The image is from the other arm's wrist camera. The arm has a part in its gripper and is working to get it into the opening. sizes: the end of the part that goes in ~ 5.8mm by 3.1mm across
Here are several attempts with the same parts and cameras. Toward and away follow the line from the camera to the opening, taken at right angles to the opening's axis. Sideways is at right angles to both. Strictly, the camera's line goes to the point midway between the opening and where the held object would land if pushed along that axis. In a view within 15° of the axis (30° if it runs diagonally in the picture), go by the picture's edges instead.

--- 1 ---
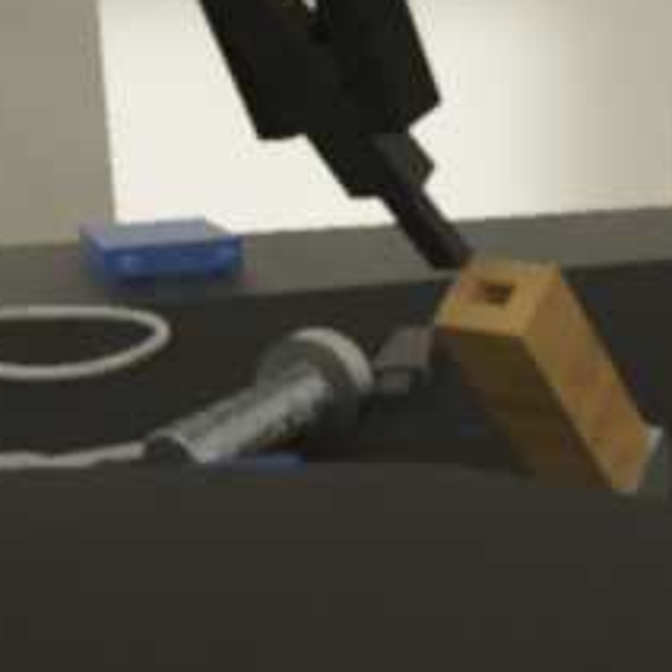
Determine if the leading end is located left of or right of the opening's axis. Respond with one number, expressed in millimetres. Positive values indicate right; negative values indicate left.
-2.3
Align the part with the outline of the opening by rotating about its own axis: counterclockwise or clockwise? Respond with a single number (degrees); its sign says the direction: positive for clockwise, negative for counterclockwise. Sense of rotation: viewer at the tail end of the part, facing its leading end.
0.0
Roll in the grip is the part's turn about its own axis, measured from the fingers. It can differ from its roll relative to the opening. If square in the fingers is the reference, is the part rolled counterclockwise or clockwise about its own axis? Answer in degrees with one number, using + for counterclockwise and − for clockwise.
0.0
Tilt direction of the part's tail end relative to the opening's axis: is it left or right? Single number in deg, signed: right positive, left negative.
-4.1
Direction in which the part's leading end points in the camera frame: [0.50, 0.59, 0.63]

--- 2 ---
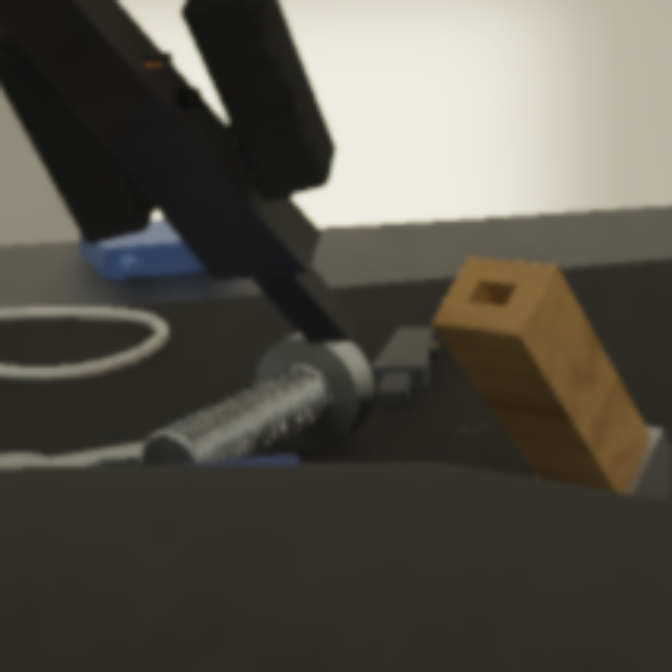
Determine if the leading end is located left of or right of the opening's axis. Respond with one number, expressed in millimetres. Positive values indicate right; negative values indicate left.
-19.9
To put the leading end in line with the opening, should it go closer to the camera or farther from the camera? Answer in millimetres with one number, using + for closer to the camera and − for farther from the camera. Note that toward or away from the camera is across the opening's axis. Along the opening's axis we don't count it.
-15.5
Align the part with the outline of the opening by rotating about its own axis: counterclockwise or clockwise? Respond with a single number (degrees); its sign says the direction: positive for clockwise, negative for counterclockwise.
13.4
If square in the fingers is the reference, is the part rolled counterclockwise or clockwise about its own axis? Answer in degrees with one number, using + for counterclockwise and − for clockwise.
-15.1
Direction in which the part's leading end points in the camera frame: [0.40, 0.51, 0.76]

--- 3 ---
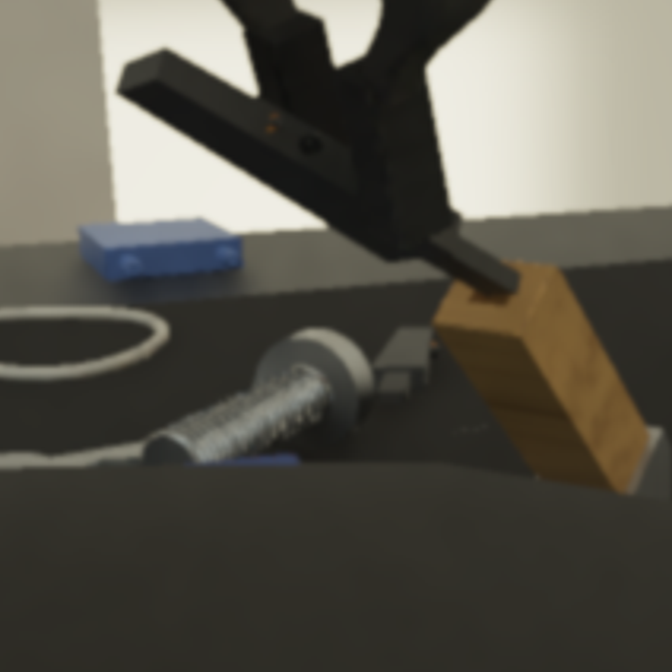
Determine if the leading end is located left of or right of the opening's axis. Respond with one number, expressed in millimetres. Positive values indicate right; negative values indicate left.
2.0
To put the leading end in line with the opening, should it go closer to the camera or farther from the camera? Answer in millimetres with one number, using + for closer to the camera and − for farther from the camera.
-3.7
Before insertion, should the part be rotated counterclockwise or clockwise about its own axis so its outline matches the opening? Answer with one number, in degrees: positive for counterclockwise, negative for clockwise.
-4.0
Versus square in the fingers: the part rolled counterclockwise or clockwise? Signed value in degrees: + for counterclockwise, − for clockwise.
24.9
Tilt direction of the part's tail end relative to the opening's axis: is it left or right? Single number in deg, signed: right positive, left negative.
-21.0
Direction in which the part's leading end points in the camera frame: [0.68, 0.34, 0.65]

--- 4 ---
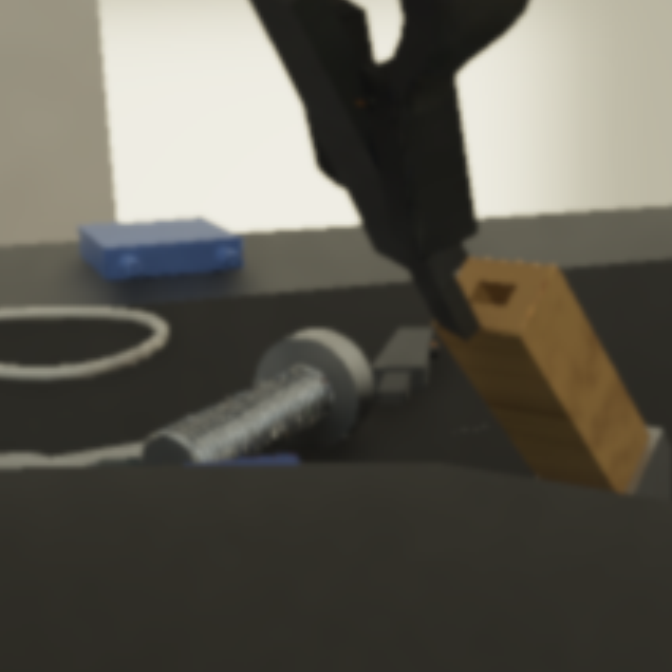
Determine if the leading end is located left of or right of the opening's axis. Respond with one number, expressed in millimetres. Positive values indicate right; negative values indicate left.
-6.3
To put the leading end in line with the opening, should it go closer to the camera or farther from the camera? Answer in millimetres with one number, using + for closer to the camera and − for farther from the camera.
-4.8
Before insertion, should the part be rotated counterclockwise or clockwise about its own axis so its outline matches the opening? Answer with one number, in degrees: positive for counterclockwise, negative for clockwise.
17.1
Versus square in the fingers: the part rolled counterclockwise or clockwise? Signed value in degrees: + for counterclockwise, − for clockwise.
11.0
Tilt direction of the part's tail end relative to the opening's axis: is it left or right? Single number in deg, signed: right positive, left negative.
3.9
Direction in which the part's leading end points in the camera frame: [0.32, 0.55, 0.77]

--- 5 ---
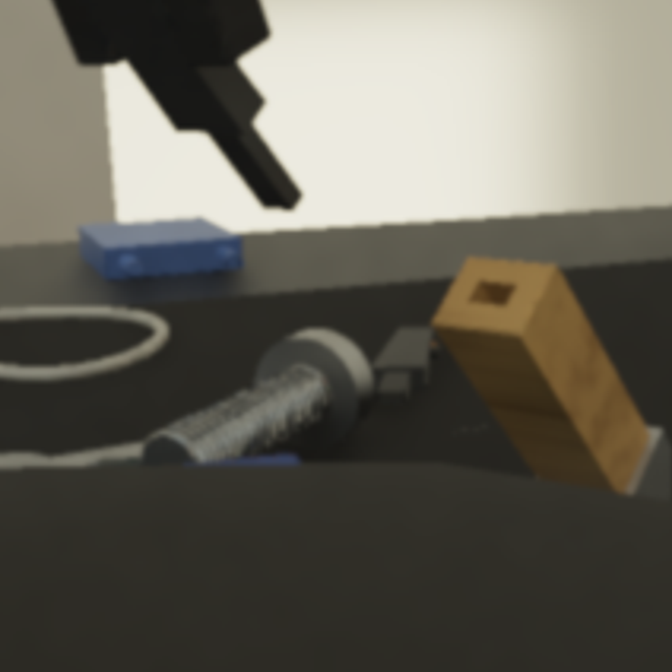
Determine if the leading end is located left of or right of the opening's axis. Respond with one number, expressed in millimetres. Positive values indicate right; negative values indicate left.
-16.6
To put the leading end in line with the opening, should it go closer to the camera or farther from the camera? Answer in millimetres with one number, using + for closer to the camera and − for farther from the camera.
9.9
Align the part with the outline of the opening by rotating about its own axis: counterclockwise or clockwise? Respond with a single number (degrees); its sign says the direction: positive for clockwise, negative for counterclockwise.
0.0
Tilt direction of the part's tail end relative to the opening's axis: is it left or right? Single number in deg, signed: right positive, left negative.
0.0
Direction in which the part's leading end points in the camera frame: [0.41, 0.58, 0.71]

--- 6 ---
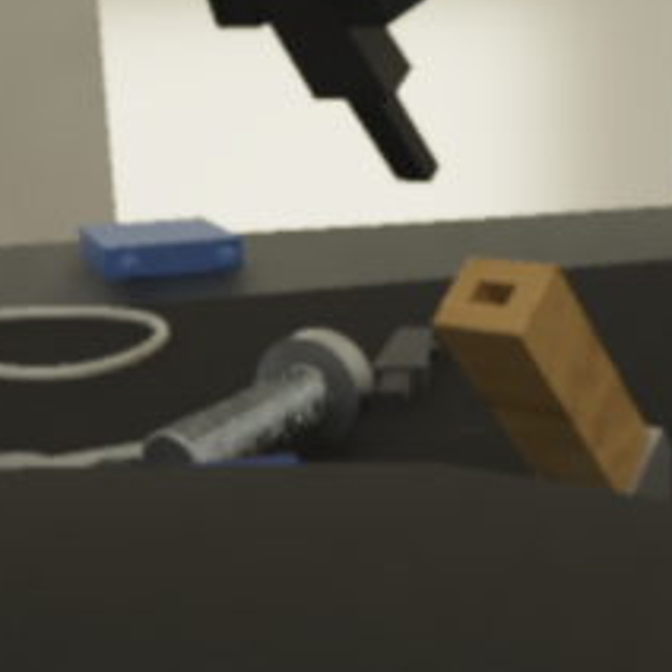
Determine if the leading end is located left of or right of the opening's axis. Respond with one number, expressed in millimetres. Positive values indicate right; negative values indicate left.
0.0
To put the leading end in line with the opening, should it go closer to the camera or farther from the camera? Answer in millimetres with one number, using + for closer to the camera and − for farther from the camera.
0.0
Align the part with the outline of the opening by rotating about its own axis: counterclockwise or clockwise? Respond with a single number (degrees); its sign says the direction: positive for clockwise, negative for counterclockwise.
0.0
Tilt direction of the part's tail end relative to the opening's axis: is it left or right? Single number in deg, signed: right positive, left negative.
0.0
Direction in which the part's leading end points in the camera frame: [0.41, 0.58, 0.71]
